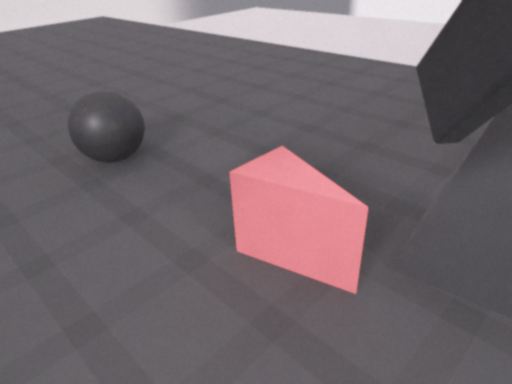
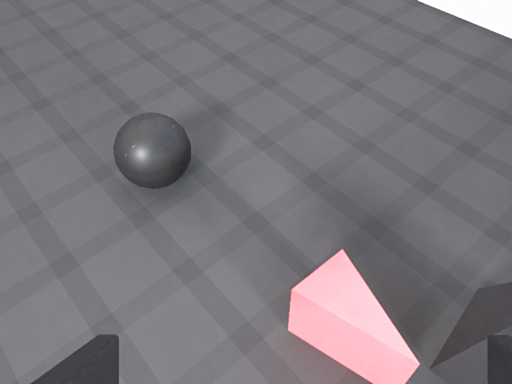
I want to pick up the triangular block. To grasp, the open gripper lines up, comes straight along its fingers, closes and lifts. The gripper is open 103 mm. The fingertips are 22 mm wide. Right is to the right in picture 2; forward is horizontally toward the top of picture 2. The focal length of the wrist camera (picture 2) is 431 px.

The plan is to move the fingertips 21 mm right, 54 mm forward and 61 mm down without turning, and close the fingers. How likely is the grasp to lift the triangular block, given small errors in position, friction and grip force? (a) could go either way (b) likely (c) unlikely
b
